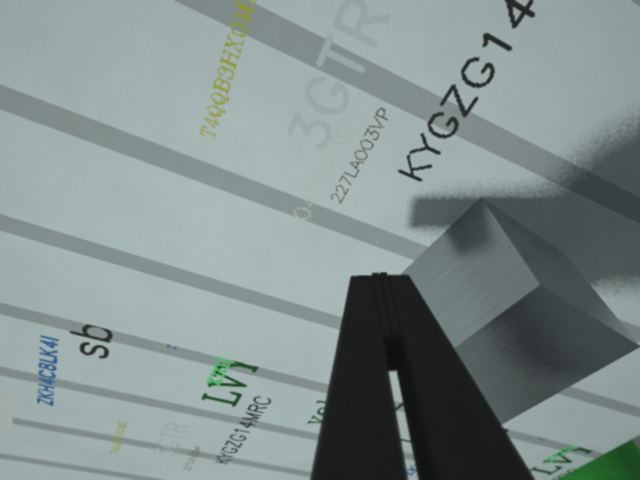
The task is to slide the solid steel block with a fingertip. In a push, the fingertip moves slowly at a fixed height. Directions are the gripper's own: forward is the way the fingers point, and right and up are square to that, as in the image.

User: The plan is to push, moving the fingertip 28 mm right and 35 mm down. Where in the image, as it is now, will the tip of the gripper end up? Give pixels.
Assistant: [453, 364]

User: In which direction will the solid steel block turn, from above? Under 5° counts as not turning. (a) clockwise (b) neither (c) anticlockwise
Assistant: c

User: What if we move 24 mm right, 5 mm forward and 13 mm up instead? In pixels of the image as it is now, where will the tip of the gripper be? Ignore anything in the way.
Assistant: [467, 239]

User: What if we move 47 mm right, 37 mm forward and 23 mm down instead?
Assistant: [480, 263]
